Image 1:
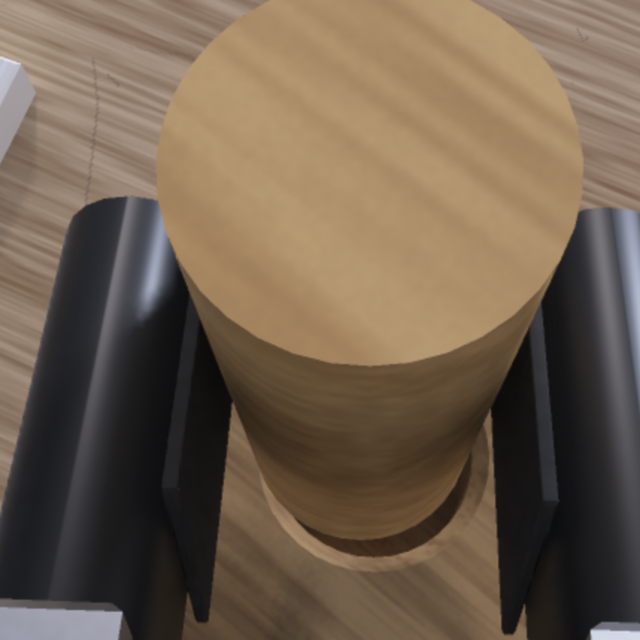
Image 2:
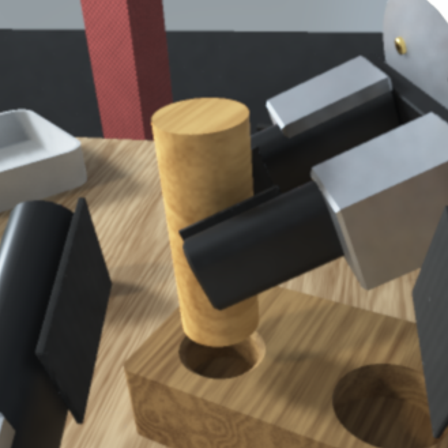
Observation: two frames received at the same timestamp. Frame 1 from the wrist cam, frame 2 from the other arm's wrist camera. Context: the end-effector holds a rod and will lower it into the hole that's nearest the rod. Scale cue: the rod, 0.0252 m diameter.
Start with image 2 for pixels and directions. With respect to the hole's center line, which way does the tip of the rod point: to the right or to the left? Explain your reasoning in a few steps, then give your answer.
Tip at (221, 320)
50 mm back along its center line: (207, 182)
If it were straight, that would be at (211, 180)
The difference has a component of 4.8 px to the left
At about 3.6 px/mm, that's 4.8 / 3.6 = 1.3 mm
Its top leans asin(1.3 / 50) = 1° that way, so its tip points to the right
Final answer: right

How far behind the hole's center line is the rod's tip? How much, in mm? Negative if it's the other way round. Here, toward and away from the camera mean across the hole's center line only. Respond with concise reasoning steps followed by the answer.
Tip at (221, 320), hole at (221, 348)
Gap along the axis ≈ 14.0 mm
Pushed straight in, it lands at (223, 352)
Its miss has a component of 3.9 px toward the viewer
Scale that way ≈ 1.92 px/mm
Offset = 3.9 / 1.92 = 2.0 mm
Final answer: -2.0

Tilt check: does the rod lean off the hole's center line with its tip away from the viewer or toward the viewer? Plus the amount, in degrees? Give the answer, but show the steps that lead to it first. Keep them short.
If it were straight, the rod would be seen about 52° from end-on
It's seen about 50° from end-on
Its top leans 52 - 50 = 2° toward the viewer, so its tip points away from the viewer
Final answer: 2° away
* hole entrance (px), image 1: (373, 455)
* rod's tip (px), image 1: (360, 433)
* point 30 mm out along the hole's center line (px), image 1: (383, 402)
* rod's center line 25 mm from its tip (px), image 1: (362, 373)
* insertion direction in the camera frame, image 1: [0.01, 0.25, 0.97]
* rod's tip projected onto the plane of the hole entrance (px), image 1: (357, 455)

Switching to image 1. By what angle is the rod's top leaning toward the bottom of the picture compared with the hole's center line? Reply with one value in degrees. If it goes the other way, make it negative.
-2

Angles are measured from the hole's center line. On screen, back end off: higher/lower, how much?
Higher, 2°
